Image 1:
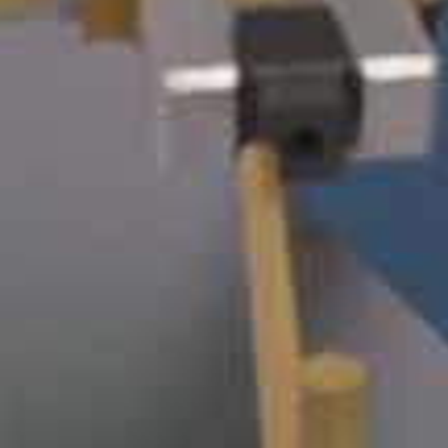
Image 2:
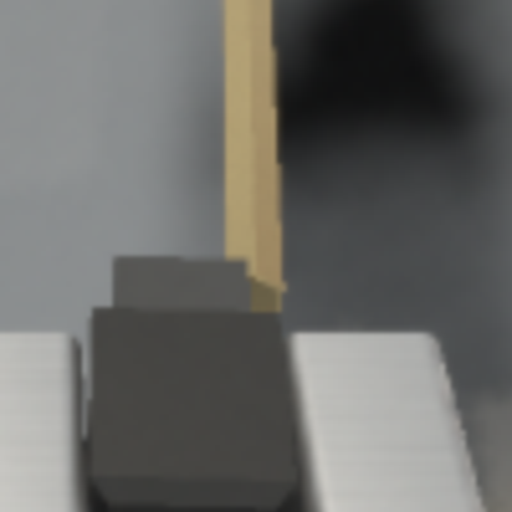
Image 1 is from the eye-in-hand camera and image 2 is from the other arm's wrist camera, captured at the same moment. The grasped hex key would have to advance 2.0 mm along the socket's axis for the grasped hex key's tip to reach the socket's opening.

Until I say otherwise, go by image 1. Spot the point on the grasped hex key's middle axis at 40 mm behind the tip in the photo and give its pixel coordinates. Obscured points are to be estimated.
(278, 372)
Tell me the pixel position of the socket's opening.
(303, 145)
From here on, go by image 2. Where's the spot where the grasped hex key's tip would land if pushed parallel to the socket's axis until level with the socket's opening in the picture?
(256, 319)
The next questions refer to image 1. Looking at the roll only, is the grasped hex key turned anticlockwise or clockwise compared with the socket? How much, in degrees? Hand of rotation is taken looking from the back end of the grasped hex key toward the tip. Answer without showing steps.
clockwise, 1.5°
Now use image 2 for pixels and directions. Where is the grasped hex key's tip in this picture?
(254, 301)
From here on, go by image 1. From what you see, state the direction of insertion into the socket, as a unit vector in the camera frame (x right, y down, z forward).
[-0.06, -0.62, 0.78]
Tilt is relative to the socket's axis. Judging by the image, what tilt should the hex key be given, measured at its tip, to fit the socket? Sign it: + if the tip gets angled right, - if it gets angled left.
-2.1°
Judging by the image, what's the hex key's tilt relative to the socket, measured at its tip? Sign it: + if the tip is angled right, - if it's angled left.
2.1°
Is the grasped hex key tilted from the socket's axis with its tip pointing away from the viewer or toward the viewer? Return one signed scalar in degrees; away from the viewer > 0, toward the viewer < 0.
+1.2
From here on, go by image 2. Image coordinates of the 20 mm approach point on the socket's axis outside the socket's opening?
(170, 149)
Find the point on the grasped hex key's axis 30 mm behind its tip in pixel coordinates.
(248, 68)
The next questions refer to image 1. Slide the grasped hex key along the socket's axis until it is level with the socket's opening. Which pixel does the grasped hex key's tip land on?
(255, 150)
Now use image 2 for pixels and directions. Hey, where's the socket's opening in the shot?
(177, 312)
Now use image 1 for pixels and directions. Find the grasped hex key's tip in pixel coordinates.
(256, 158)
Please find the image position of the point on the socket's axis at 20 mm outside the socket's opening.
(325, 240)
